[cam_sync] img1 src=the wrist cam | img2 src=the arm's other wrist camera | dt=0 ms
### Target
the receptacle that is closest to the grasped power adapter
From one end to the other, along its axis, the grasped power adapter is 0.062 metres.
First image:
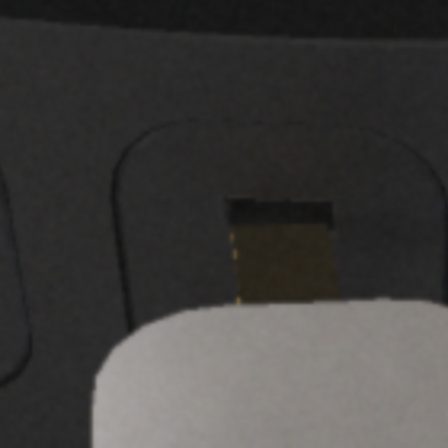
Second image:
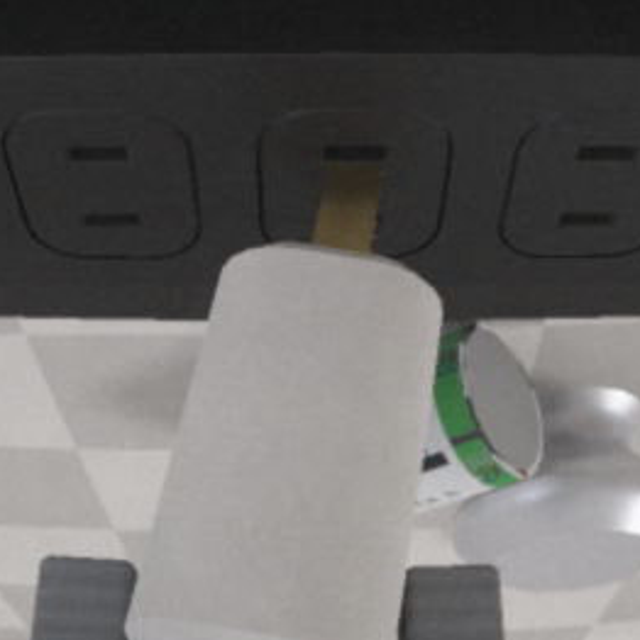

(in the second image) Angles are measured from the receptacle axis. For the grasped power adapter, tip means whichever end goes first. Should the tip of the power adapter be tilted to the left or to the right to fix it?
The tip should be tilted to the left.

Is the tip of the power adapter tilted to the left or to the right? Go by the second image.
The tip is tilted to the right.
